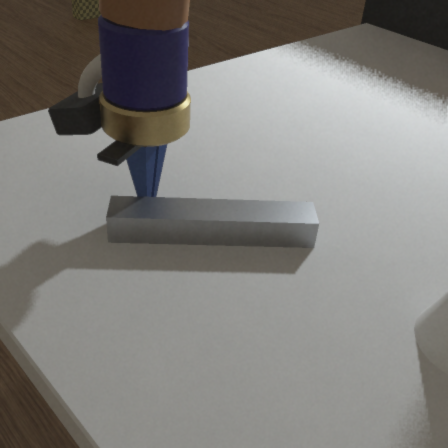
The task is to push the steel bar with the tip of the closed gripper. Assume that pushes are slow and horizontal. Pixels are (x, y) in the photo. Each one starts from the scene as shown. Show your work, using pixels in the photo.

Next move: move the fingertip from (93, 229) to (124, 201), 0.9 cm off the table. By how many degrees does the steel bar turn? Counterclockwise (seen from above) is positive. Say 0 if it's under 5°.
Center of mass: (212, 221)
Looking along the push, its line passes 8.5 cm left of the center of mass.
Pushing on the left turns it clockwise.
Answer: -17

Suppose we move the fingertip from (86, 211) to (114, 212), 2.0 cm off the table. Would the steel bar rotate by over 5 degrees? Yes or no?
Center of mass: (212, 221)
The line of the push goes through the center of mass.
That leaves almost no lever to turn it.
Answer: No

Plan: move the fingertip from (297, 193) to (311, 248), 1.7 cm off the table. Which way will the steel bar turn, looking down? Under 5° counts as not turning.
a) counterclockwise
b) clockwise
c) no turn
Center of mass: (212, 221)
Looking along the push, its line passes 7.9 cm left of the center of mass.
Pushing on the left turns it clockwise.
Answer: b

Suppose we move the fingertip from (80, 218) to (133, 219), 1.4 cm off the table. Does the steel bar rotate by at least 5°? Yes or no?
Center of mass: (212, 221)
The line of the push goes through the center of mass.
That leaves almost no lever to turn it.
Answer: No

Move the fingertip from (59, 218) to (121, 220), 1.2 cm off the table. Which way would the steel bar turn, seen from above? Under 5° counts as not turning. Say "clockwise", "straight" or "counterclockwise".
Center of mass: (212, 221)
The line of the push goes through the center of mass.
That leaves almost no lever to turn it.
Answer: straight
